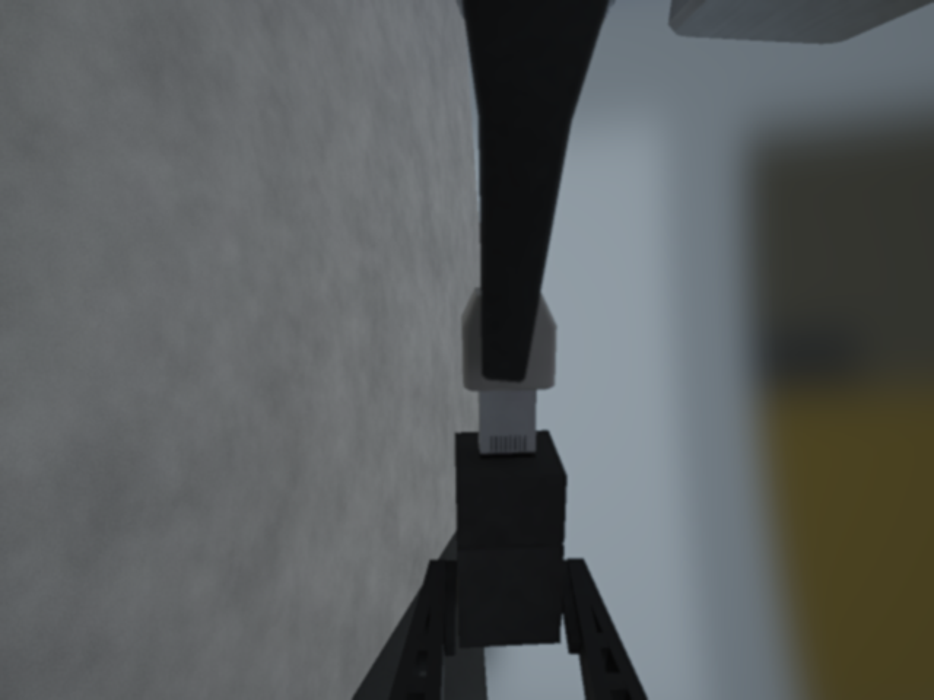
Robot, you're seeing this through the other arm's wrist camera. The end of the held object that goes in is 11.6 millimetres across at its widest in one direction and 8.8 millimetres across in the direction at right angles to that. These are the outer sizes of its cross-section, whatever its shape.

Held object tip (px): (506, 446)
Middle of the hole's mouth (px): (506, 451)
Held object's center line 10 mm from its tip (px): (506, 402)
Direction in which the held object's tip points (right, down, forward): [0.01, 0.96, 0.28]
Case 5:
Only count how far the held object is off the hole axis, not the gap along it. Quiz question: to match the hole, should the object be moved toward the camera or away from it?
Away from it
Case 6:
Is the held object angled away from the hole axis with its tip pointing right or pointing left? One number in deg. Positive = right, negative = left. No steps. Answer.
0
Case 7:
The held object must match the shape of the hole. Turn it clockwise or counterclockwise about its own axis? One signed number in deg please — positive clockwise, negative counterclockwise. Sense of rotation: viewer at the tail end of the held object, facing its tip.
0
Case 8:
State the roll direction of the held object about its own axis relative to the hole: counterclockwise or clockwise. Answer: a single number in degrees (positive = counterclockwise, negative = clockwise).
0
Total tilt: 0°
